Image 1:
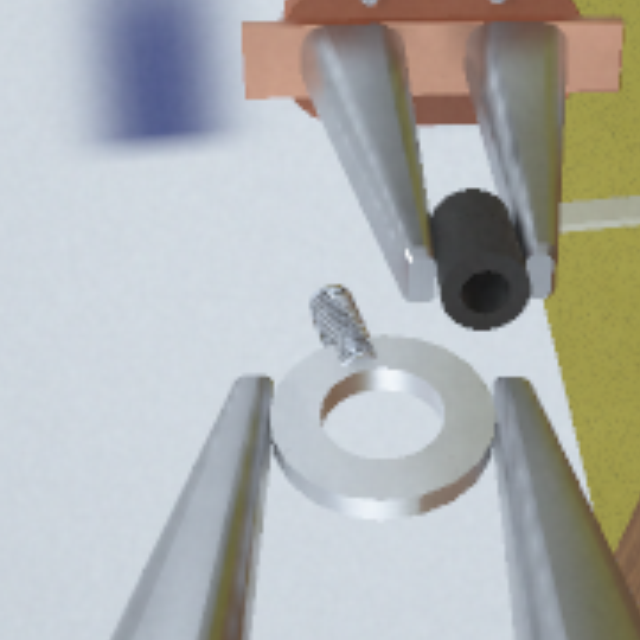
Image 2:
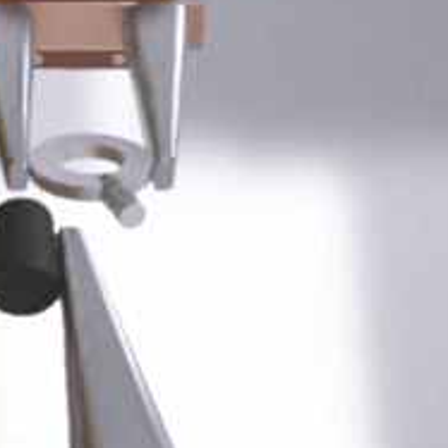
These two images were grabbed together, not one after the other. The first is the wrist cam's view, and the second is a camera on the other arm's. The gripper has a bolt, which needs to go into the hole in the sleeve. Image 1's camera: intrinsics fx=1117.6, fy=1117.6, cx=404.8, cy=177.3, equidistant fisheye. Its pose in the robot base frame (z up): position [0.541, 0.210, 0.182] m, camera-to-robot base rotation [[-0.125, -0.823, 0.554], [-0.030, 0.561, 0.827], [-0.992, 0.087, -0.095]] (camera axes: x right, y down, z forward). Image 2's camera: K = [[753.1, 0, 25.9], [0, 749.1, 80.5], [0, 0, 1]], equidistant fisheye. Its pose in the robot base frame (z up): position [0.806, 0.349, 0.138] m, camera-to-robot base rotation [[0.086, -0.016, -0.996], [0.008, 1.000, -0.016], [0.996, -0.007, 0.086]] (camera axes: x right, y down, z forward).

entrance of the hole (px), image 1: (485, 292)
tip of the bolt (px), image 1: (329, 301)
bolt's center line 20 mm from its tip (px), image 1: (364, 381)
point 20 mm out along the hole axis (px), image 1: (501, 360)
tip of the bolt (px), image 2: (133, 216)
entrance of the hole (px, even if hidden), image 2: (21, 222)
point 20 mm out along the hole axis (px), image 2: (20, 174)
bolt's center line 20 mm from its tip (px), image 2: (103, 180)
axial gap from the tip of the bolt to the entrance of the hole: 1.2 mm
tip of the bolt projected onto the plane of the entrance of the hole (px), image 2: (134, 220)
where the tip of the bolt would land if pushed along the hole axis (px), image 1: (329, 297)
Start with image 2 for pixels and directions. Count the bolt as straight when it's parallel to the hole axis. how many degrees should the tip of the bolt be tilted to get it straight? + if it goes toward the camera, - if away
-6.3°
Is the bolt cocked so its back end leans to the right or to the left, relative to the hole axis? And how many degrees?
16.0° left
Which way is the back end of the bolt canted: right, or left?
It's canted left.
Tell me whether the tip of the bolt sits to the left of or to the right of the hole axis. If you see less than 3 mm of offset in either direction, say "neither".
right
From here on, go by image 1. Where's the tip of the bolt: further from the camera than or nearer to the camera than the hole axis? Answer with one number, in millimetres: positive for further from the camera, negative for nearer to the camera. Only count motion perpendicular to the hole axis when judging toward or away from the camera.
-3.0
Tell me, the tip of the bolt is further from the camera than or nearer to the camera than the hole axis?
nearer
